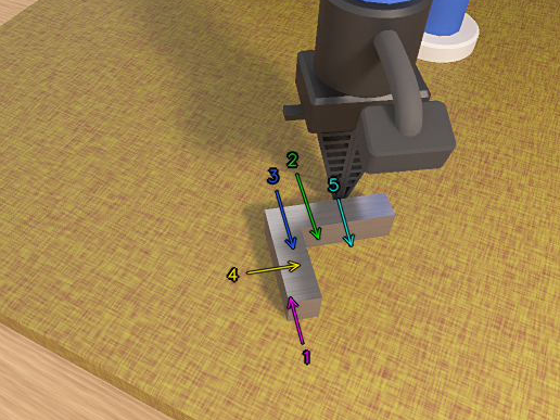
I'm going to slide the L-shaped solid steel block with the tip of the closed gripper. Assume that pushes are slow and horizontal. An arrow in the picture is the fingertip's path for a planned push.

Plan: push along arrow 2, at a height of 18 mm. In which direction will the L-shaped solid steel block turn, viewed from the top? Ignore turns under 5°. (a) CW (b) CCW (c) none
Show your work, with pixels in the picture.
The push goes from [297, 174] to [318, 238].
In the picture, it goes mostly down.
The center of mass is at [315, 241]. Projected to the push's height, it's at [316, 237].
The push's line passes through the center of mass.
Pushing down, through the center of mass, slides it with almost no turn.
Answer: c
